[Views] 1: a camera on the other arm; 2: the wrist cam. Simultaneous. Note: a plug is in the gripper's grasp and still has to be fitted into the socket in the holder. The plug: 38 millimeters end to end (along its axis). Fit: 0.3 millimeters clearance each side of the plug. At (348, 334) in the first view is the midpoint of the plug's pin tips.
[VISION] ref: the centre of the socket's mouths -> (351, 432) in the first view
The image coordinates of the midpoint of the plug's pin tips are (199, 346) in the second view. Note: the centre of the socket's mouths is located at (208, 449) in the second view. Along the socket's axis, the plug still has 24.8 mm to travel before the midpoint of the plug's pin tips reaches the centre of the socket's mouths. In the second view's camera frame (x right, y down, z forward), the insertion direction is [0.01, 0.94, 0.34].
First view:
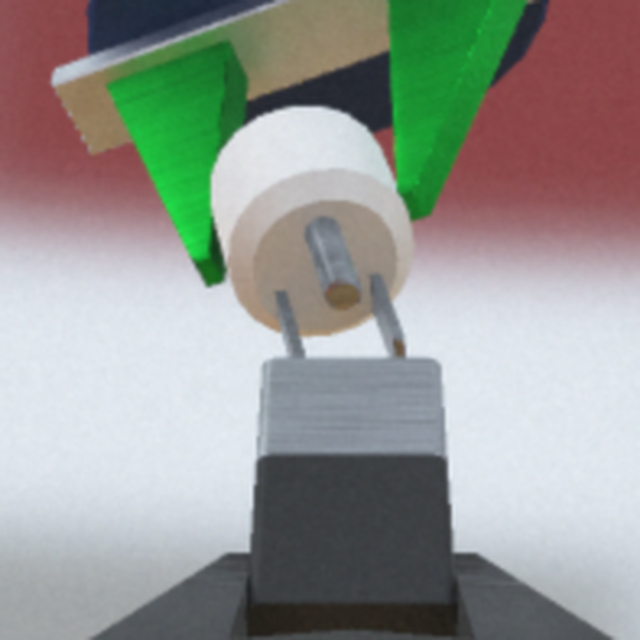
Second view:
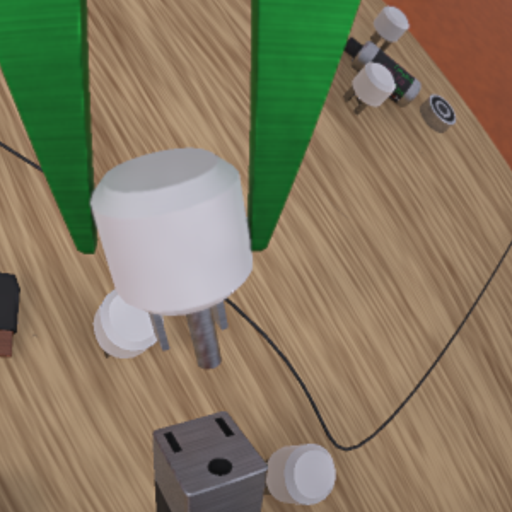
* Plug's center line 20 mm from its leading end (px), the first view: (319, 248)
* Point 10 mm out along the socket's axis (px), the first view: (351, 376)
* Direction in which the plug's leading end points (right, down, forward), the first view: [0.21, 0.66, -0.72]
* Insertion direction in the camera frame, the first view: [0.01, 0.69, -0.73]
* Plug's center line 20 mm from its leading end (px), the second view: (180, 260)
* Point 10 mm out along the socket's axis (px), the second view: (209, 416)
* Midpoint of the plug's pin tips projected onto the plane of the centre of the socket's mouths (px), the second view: (197, 435)
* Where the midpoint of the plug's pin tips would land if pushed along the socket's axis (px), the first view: (348, 466)
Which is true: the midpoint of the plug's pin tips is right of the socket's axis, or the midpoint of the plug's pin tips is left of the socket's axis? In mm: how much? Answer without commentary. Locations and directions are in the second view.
3 mm left
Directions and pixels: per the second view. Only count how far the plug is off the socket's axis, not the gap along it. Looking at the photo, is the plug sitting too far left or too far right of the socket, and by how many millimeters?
Too far left, 3 mm
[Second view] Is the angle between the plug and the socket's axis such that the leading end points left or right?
Right
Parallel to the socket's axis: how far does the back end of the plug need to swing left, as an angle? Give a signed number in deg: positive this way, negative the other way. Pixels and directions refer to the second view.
-11
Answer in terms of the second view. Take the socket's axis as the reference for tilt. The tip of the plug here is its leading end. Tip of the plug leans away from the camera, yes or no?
Yes
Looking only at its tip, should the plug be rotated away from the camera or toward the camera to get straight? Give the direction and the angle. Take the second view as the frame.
Toward the camera, 4°
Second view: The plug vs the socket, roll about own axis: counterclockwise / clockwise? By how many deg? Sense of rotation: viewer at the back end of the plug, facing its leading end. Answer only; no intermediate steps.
5° clockwise
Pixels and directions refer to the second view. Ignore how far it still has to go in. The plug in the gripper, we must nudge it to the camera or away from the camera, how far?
To the camera, 4 mm.
